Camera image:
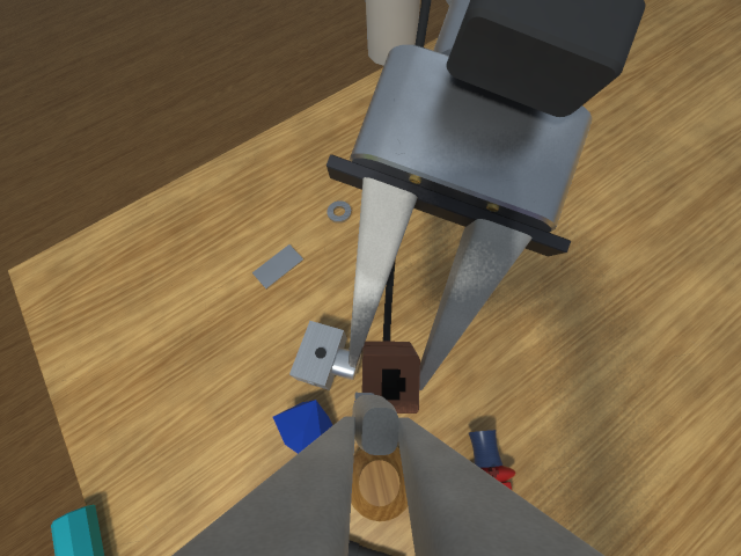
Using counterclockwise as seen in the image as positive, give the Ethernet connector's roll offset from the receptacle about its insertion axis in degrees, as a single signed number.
-3.7

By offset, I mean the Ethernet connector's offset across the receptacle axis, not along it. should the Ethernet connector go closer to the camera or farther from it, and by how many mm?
closer to the camera, 6.1 mm

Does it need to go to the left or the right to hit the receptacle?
right

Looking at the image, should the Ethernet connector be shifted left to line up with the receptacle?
No

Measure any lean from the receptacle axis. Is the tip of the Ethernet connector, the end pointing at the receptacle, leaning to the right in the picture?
No

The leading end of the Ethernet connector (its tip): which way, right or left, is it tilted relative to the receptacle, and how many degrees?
Left, 10.5°

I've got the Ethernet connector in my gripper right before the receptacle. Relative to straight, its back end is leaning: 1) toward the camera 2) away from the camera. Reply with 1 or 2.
1
